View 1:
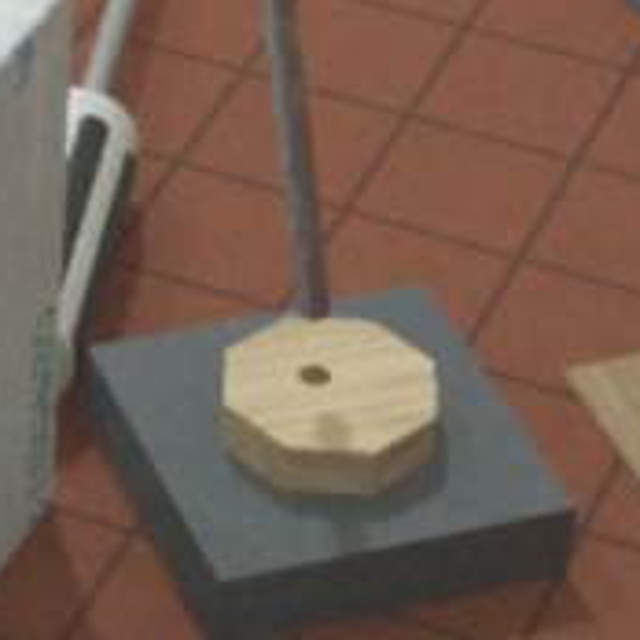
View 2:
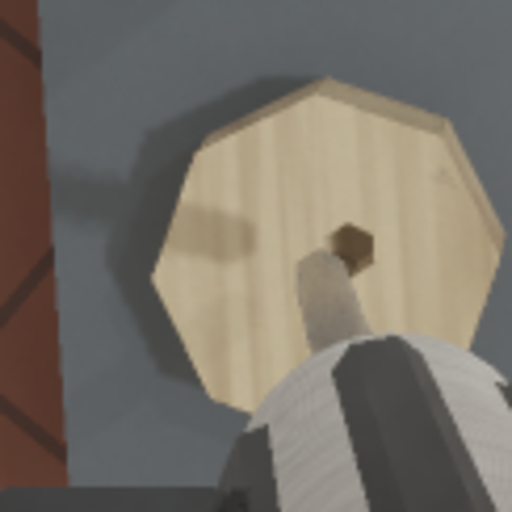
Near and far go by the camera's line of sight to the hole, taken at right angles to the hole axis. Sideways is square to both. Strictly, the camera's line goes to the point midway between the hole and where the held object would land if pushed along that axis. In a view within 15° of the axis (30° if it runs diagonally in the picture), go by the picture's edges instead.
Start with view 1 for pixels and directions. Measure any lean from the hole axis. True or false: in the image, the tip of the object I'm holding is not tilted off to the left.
True
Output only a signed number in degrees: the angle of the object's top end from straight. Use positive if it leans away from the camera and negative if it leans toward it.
6
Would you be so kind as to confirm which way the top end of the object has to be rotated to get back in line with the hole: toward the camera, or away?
Toward
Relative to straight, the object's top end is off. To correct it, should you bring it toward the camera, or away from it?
toward
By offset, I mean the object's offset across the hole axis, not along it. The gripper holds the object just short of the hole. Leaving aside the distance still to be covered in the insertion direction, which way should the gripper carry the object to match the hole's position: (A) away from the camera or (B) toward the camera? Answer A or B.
A
